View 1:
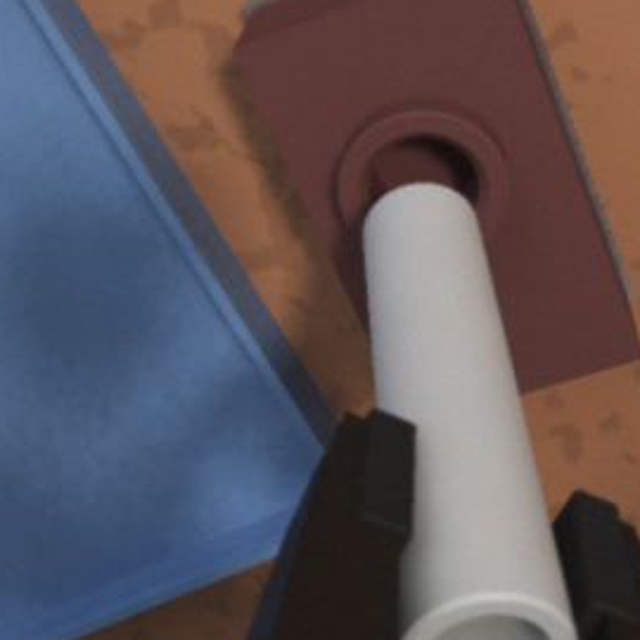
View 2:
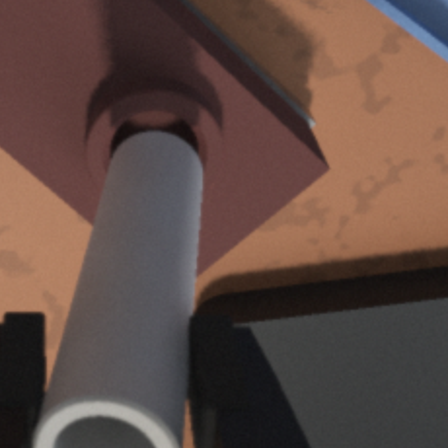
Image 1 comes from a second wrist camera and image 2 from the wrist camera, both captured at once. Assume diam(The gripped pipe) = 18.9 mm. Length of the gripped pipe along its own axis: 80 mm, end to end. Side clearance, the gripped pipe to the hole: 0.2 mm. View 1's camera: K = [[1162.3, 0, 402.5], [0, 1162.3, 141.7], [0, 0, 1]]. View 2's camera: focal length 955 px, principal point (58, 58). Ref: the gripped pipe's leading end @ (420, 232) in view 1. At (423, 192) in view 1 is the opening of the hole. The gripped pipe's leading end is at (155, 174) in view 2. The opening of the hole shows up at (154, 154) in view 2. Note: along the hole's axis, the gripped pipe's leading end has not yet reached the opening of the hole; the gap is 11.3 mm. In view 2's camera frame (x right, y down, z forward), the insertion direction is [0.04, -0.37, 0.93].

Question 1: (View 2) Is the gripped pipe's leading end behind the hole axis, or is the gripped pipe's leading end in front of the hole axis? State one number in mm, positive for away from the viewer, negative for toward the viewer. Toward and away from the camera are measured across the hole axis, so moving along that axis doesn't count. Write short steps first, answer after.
View 2: tip at (155, 174), hole at (154, 154)
View 1: tip at (420, 232), hole at (423, 192)
Let g be the gap along the axis, d the offset away from view 2's camera, and s the offset to the right in view 2
s ≈ -0.2 mm
In view 2 it looks 3.9 mm out along the axis: 0.47 g + 0.88 d = 3.9
In view 1 it looks 6.5 mm out along the axis: 0.45 g - 0.86 d - 0.24 s = 6.5
Solving: g = 11.3 mm, d = -1.6 mm
=> -1.6
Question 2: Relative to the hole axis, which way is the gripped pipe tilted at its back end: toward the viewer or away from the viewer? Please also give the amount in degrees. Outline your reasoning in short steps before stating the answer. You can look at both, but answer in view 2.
If it were straight, the gripped pipe would be seen about 29° from end-on
It's seen about 27° from end-on
Its back end leans 29 - 27 = 2° toward the viewer, so its tip points away from the viewer
=> toward, 2°
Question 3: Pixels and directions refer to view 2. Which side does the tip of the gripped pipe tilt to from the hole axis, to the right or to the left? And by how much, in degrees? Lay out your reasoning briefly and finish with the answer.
Tip at (155, 174)
50 mm back along its center line: (130, 319)
If it were straight, that would be at (174, 332)
The difference has a component of 42.2 px to the left
At about 6.5 px/mm, that's 42.2 / 6.5 = 6.5 mm
Its back end leans asin(6.5 / 50) = 7° that way, so its tip points to the right
=> right, 7°
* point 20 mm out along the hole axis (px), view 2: (160, 203)
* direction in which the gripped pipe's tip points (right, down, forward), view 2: [0.17, -0.34, 0.93]
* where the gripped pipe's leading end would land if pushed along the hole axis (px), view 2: (152, 148)
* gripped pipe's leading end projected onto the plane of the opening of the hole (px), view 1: (422, 201)
